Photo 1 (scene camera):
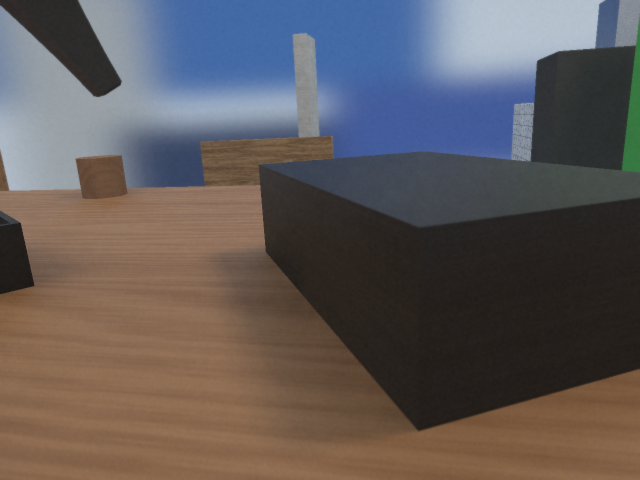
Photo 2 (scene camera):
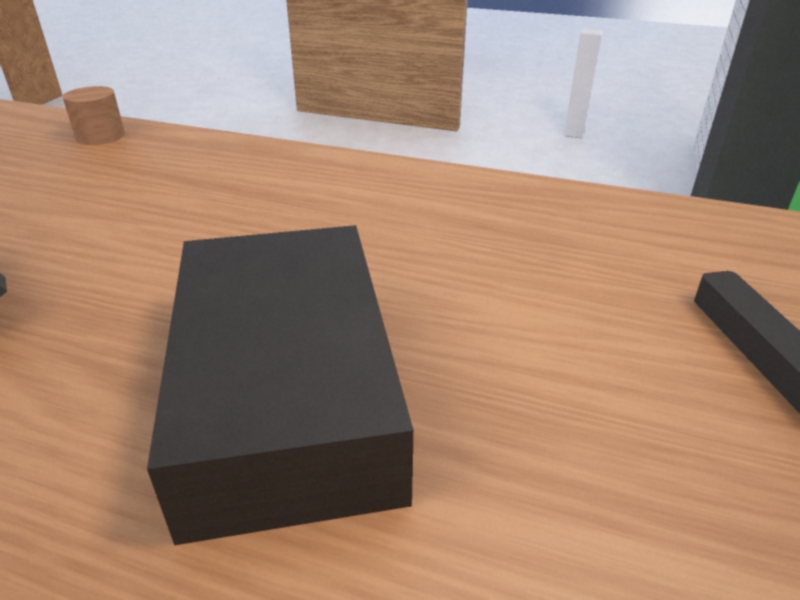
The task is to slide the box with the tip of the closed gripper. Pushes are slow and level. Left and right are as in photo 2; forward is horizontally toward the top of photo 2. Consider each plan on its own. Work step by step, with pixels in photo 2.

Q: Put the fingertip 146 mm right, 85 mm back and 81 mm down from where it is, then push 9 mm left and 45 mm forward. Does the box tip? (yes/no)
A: Center of mass: (282, 355)
Path: (296, 547) to (291, 466)
The push is 13 mm up, and the edge of the base is 95 mm past the center of mass.
Tipping takes table friction over about 7.3, and most tables have less.
Answer: no

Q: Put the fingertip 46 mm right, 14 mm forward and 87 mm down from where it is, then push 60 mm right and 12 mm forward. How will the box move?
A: Center of mass: (282, 355)
Path: (149, 398) to (255, 385)
Looking along the push, its line passes 1 mm left of the center of mass.
That leaves almost no lever to turn it.
Answer: It slides along with almost no turn.

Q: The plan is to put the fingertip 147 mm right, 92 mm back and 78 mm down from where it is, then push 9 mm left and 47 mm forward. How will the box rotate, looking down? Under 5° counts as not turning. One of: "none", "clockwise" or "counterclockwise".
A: Center of mass: (282, 355)
Path: (297, 558) to (291, 471)
The line of the push goes through the center of mass.
That leaves almost no lever to turn it.
Answer: none
